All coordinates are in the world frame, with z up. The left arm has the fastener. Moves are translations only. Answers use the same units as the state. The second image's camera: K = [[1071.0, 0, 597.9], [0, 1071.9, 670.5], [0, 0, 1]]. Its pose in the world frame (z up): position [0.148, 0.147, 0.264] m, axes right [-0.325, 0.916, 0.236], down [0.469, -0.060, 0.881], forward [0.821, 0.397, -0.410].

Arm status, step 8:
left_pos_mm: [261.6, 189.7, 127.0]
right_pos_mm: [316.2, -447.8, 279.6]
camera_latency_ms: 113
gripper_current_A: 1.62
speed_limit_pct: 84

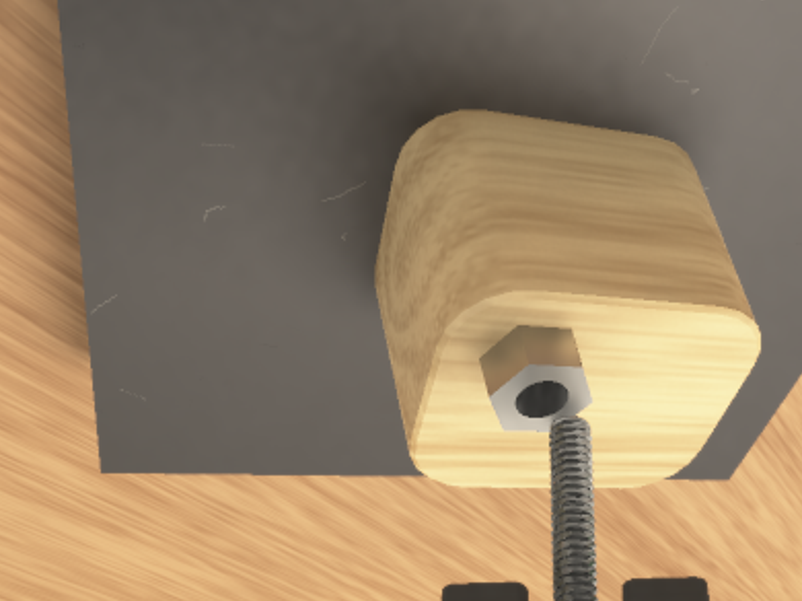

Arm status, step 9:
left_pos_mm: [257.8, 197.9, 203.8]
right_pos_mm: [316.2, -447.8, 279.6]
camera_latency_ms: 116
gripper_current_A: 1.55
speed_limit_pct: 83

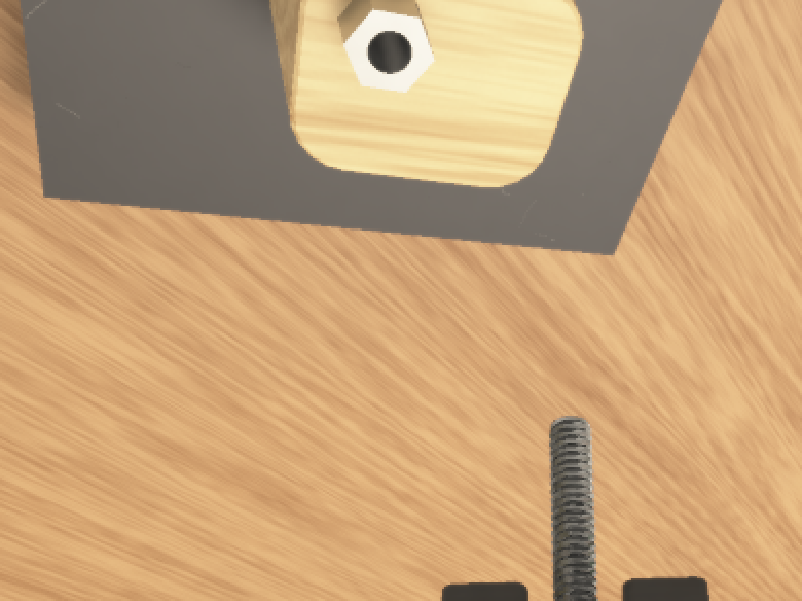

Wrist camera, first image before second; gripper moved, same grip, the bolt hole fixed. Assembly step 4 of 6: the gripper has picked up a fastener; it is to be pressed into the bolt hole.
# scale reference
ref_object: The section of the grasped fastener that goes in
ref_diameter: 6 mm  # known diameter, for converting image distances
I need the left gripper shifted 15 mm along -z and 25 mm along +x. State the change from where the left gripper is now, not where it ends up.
[25.0, 0.0, -15.0]
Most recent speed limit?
83%
